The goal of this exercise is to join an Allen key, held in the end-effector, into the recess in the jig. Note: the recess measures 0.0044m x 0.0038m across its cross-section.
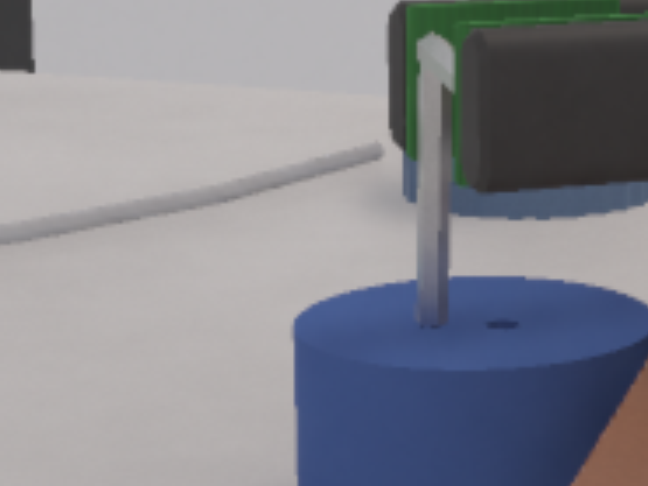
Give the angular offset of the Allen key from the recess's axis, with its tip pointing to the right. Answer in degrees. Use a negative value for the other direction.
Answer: -2

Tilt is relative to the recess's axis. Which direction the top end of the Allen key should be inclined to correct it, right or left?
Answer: It should be inclined to the left.

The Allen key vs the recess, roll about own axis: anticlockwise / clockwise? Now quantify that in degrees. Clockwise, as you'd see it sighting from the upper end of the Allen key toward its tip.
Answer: Unclear from this view: somewhere between 0° and 49° anticlockwise. I'd look again from closer, or from another side.

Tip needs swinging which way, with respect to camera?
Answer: Toward the camera.

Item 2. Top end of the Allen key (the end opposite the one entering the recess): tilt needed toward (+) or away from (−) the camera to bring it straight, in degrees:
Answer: -8°
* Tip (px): (431, 322)
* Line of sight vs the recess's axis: 75°
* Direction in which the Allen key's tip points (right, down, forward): [-0.04, 0.95, 0.30]
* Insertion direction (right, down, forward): [0.00, 0.99, 0.16]
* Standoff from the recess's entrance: 0.000 m
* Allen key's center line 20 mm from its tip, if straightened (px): (429, 149)
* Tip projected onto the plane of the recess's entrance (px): (431, 326)
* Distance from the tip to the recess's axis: 0.008 m
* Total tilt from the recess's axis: 9°
